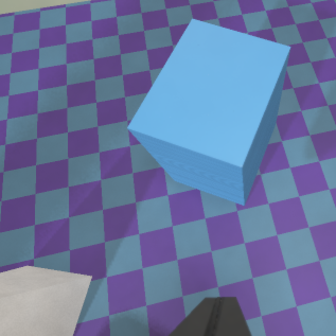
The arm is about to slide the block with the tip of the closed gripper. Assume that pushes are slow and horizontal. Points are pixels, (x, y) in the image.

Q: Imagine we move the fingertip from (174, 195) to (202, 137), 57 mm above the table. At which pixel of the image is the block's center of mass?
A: (222, 125)

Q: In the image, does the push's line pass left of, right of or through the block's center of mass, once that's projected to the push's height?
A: Through it

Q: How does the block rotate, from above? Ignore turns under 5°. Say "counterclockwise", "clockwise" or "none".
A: none
